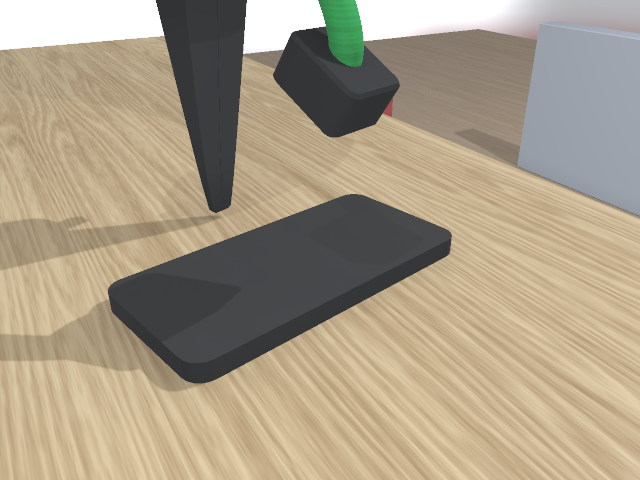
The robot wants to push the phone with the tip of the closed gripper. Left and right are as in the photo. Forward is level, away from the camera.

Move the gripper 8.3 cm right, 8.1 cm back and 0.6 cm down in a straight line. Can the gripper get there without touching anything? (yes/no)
no
